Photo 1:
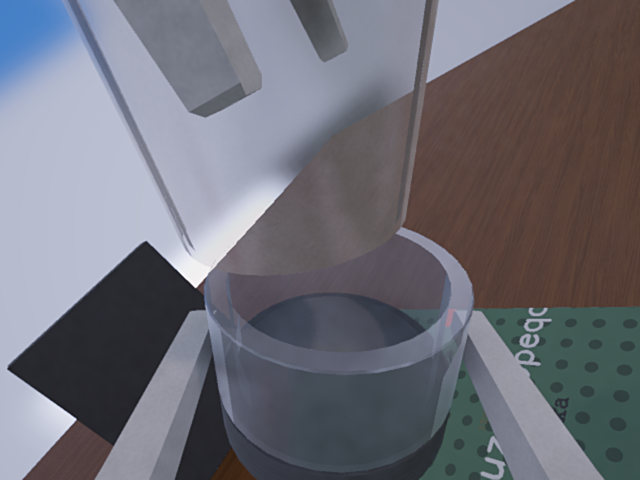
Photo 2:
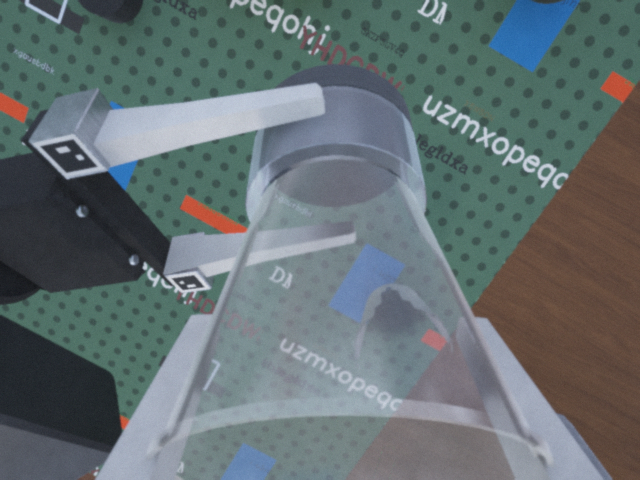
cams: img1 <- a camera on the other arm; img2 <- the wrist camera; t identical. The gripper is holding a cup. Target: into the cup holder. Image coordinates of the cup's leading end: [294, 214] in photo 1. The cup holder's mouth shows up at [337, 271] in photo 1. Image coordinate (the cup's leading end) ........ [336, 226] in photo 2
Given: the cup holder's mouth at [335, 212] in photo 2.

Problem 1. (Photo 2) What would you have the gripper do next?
Swing the cup's rear end 7 deg away from the viewer, pivoting on its leading end. Shift the cup 10.7 mm away from the viewer. Then slide it straight in.

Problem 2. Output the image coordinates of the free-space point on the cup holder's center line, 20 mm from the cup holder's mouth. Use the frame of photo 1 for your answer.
[339, 198]

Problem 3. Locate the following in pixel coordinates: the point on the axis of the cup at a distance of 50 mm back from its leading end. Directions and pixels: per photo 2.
[341, 380]

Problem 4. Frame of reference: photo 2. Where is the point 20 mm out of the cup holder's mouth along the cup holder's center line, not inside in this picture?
[336, 258]

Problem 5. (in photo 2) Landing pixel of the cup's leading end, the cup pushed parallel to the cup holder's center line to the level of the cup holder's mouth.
[335, 192]

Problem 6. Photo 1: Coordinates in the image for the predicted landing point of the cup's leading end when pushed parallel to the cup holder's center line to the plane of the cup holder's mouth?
[295, 267]
